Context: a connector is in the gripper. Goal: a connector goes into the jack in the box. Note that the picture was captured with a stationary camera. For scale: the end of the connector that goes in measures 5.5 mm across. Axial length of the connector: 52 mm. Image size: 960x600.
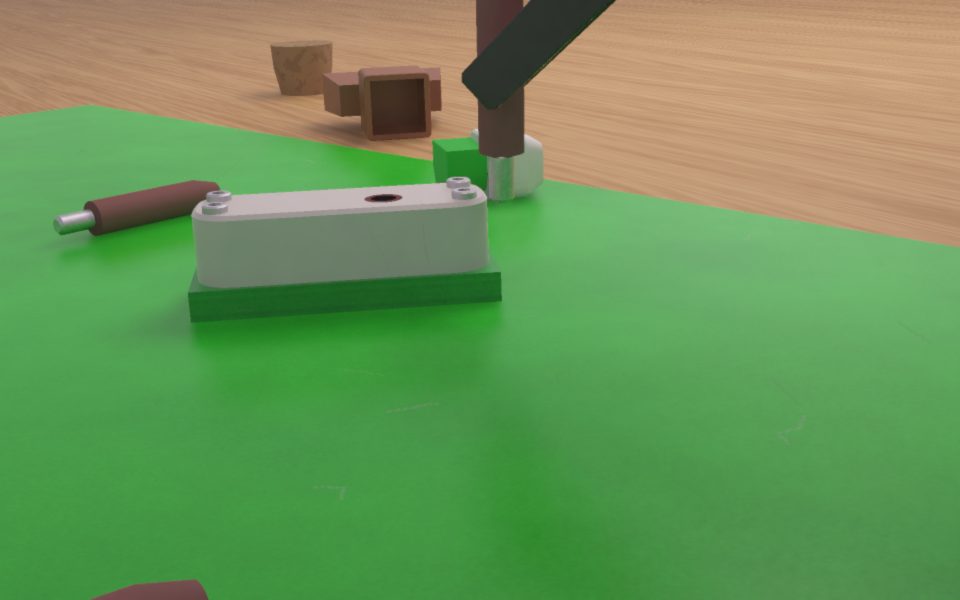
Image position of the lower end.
(502, 200)
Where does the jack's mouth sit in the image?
(383, 198)
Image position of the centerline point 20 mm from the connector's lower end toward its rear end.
(501, 110)
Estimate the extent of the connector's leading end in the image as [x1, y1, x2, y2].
[493, 198, 510, 202]
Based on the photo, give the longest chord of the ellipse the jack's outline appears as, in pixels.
26
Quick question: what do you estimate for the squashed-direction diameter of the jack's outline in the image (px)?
6
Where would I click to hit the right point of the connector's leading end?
(510, 200)
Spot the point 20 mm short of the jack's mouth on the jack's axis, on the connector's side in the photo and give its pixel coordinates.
(378, 109)
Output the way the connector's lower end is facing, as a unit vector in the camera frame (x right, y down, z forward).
[0.02, 0.94, 0.34]
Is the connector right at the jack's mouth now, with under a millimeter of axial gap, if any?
Yes
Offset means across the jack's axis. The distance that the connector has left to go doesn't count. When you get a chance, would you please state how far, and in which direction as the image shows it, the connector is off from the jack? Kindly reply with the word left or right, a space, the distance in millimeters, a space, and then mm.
right 26 mm
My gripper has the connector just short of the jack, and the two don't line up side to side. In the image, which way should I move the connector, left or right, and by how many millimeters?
Left, 26 mm
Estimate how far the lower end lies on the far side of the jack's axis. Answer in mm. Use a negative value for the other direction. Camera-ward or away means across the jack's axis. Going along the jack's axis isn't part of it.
-8
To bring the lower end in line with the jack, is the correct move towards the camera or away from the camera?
Away
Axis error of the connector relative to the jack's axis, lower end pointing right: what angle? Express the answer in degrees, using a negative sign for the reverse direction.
-1
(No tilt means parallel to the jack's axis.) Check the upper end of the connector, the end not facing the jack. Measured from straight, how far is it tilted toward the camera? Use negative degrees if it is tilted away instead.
3°
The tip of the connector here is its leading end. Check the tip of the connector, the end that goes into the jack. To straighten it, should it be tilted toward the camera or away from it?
Toward the camera
